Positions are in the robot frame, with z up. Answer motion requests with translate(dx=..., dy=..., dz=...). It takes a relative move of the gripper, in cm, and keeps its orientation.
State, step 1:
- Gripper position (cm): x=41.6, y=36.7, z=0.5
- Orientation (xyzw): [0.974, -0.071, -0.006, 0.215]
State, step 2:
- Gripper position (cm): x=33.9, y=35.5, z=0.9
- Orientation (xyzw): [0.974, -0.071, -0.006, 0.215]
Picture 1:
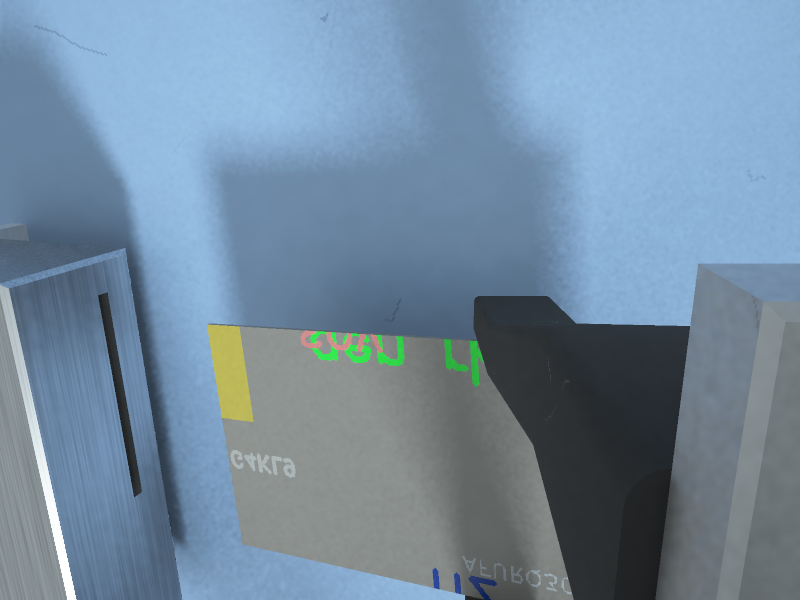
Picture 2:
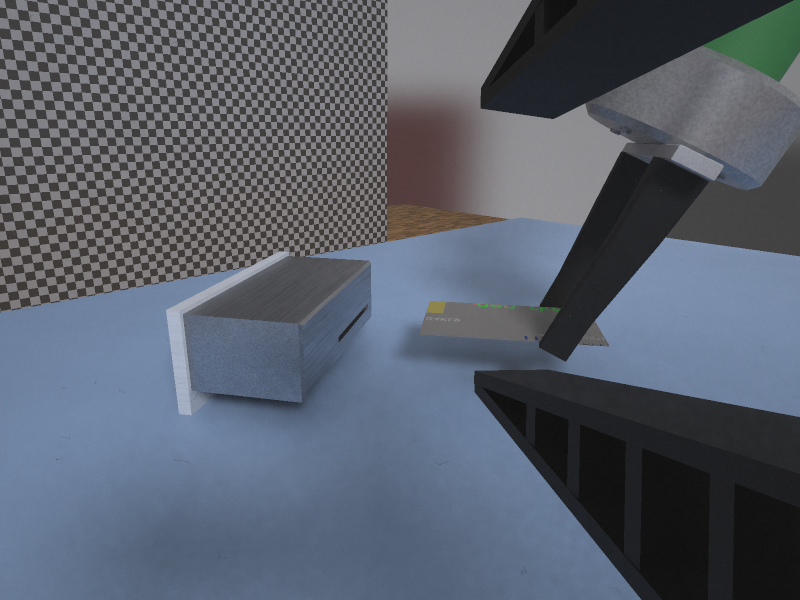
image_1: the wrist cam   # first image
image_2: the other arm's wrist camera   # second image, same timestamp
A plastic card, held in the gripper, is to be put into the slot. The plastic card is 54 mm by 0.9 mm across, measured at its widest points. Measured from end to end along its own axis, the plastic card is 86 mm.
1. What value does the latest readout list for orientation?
[0.974, -0.071, -0.006, 0.215]

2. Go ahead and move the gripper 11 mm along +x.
translate(dx=1.1, dy=0.0, dz=0.0)

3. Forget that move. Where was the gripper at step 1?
x=41.6, y=36.7, z=0.5
